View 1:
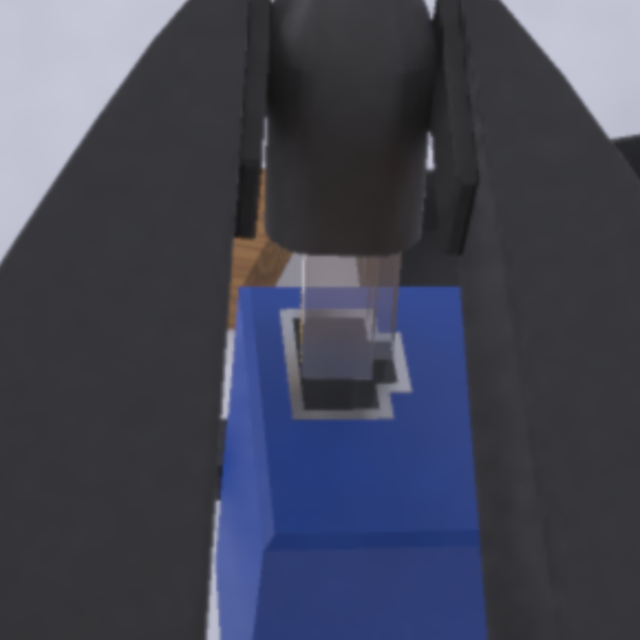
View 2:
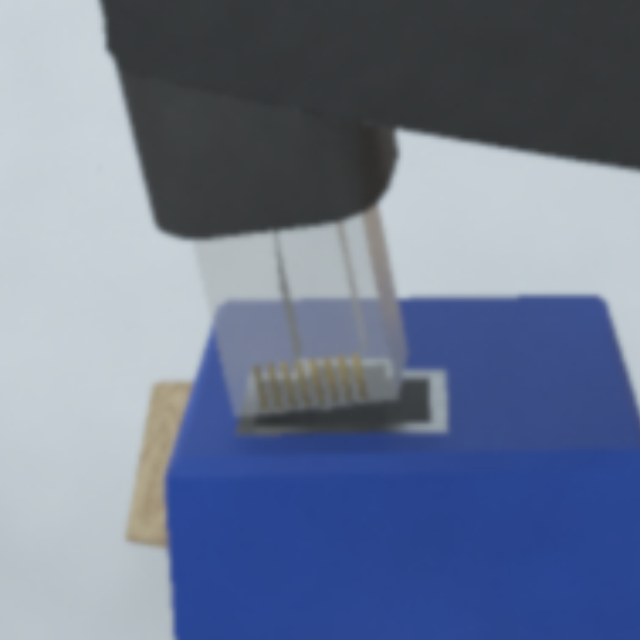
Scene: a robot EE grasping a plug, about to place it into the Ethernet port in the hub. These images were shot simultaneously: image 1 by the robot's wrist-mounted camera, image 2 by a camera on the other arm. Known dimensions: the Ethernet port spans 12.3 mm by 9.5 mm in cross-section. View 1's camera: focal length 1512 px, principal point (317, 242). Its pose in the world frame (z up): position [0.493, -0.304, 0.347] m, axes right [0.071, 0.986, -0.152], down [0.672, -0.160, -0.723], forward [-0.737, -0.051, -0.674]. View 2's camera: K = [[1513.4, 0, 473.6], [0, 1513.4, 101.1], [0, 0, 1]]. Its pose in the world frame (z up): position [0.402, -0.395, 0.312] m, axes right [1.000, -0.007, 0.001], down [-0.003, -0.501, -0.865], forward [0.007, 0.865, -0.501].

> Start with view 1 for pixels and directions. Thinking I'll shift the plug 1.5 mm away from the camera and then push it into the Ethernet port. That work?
Not yet. That move goes the wrong way. Tilt the plug's tail end 5 degrees right and 8 degrees towards the camera, pivoting on its tip. Roll it 6 degrees counterclockwise, as seen from its tail end. Shift the plug 1.5 mm towards the camera. Then guide it straight in.
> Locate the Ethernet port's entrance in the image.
(335, 362)
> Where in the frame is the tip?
(335, 343)
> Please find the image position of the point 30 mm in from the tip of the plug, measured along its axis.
(349, 63)
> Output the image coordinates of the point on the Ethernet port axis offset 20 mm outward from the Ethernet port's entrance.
(358, 206)
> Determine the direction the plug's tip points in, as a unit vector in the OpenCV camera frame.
[-0.03, 0.84, 0.55]
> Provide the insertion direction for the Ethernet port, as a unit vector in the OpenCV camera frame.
[-0.10, 0.74, 0.67]
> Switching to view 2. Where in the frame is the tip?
(323, 386)
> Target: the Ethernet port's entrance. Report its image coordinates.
(344, 401)
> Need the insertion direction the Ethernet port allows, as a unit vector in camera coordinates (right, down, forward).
[0.00, 0.96, 0.27]
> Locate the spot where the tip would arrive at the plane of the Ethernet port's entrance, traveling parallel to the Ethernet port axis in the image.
(324, 401)
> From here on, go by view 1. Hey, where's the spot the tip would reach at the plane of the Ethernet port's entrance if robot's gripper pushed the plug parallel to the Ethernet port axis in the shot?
(333, 351)
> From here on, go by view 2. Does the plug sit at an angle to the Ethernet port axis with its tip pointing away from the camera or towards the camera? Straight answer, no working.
away
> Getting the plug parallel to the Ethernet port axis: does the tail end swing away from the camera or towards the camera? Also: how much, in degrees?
away, 2 degrees
